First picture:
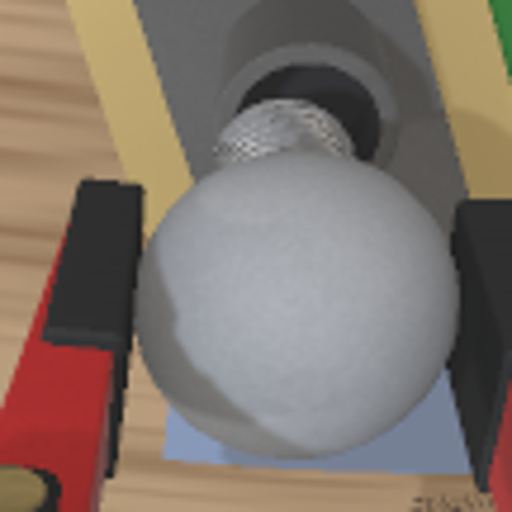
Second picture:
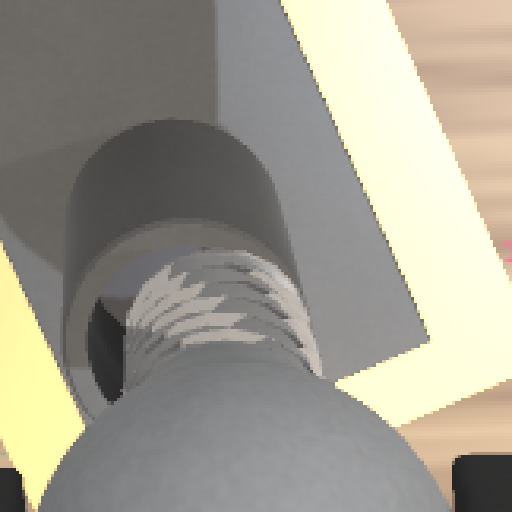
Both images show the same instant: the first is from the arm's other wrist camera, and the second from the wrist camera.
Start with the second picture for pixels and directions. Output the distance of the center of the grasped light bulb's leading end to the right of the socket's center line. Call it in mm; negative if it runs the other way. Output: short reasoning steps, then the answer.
Leading end at [218, 336], socket at [186, 342]
Gap along the axis ≈ 3.7 mm
Pushed straight in, it lands at [215, 315]
Its miss has a component of 31.9 px right
Scale that way ≈ 11.03 px/mm
Offset = 31.9 / 11.03 = 2.9 mm
So: 2.9
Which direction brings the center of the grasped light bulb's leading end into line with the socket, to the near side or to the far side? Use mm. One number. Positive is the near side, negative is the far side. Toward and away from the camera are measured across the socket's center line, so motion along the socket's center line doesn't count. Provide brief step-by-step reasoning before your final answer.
The second picture: leading end at [218, 336], socket at [186, 342]
The first picture: leading end at [283, 158], socket at [307, 130]
Let g be the gap along the axis, d the offset away from the second picture's camera, and s the offset to the right in the second picture
s ≈ 2.9 mm
In the second picture it looks -0.3 mm out along the axis: 0.47 g + 0.88 d - 0.02 s = -0.3
In the first picture it looks 3.2 mm out along the axis: 0.38 g - 0.92 d - 0.08 s = 3.2
Solving: g = 3.6 mm, d = -2.2 mm
So: -2.2
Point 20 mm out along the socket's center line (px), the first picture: [311, 198]
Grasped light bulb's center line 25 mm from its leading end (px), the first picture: [291, 252]
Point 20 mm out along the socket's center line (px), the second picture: [201, 473]
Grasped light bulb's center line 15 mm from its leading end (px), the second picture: [228, 433]
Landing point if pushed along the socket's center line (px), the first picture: [283, 147]
